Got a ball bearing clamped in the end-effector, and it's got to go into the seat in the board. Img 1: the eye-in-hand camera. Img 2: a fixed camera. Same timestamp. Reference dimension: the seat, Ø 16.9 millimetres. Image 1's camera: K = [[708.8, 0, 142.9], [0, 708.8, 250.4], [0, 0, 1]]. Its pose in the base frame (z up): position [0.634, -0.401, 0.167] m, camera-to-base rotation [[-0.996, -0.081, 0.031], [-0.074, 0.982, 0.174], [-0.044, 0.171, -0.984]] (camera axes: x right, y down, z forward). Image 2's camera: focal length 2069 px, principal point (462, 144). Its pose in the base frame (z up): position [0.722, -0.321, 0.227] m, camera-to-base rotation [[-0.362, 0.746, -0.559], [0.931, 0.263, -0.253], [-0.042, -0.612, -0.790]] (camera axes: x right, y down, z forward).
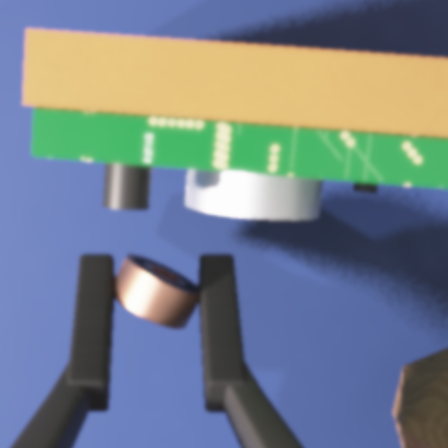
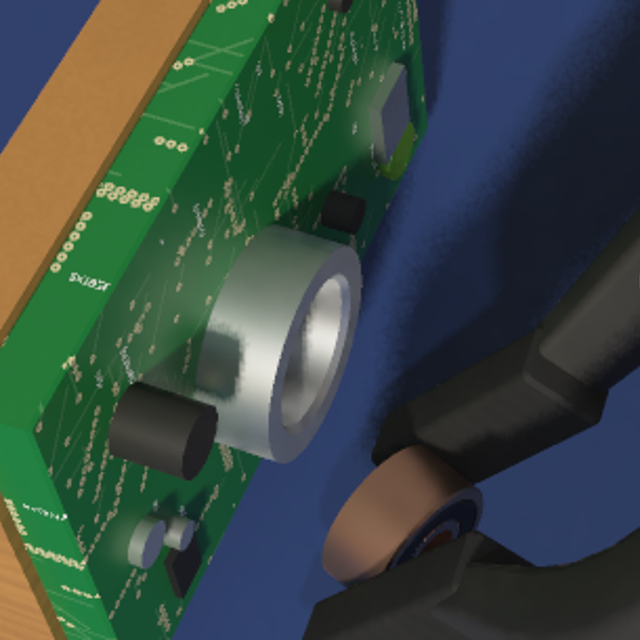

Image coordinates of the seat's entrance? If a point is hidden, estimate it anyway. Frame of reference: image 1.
(251, 210)
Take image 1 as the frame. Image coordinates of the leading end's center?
(165, 274)
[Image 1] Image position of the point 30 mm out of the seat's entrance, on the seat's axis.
(235, 363)
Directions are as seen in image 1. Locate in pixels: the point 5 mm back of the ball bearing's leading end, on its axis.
(153, 296)
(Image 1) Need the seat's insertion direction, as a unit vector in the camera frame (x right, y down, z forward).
[0.07, -0.98, -0.17]
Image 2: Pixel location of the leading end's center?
(377, 509)
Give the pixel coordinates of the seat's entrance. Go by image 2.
(316, 354)
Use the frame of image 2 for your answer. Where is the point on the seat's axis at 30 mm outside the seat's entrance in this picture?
(576, 436)
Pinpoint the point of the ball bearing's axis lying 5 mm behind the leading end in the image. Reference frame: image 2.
(412, 539)
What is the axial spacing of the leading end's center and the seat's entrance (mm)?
14 mm
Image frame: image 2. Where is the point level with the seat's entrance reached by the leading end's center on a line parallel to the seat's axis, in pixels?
(259, 470)
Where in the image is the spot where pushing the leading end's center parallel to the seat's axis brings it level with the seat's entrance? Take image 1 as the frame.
(170, 203)
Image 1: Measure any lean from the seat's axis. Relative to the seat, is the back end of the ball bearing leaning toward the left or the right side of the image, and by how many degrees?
Toward the left side, 22 degrees
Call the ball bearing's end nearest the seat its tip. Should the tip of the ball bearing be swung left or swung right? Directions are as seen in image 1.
It should be swung left.
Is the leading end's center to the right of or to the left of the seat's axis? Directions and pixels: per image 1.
left
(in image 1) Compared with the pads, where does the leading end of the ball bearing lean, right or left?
right
